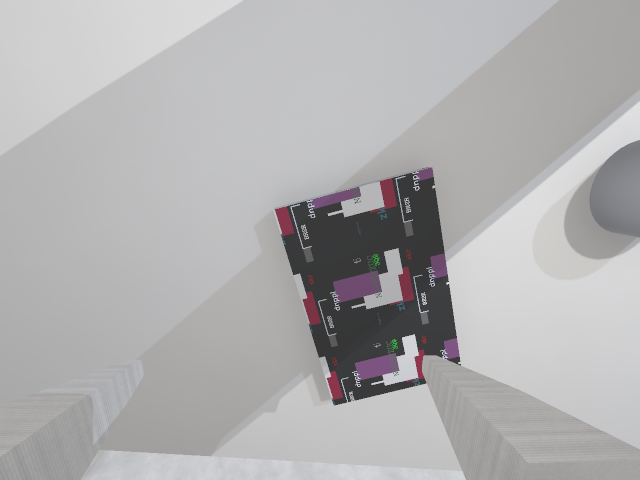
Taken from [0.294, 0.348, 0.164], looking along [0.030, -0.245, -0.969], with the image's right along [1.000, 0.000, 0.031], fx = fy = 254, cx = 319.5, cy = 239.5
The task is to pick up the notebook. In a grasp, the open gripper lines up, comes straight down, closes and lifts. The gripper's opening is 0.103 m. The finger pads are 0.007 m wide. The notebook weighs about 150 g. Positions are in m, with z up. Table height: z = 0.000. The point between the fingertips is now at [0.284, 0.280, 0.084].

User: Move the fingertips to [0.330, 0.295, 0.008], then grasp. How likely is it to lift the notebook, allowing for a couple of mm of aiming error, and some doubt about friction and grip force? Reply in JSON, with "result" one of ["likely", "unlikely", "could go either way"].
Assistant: {"result": "could go either way"}

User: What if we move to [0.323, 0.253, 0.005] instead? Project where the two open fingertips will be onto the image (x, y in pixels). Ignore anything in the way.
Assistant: [279, 316] and [425, 314]

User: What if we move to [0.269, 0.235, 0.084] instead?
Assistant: [123, 463] and [376, 456]

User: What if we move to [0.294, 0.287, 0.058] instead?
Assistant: [198, 313] and [421, 311]

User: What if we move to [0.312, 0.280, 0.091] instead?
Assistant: [214, 381] and [512, 376]

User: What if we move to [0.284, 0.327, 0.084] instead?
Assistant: [117, 243] and [436, 242]

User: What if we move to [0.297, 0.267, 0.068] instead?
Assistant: [201, 366] and [434, 362]

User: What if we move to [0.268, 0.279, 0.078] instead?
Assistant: [110, 360] and [376, 356]
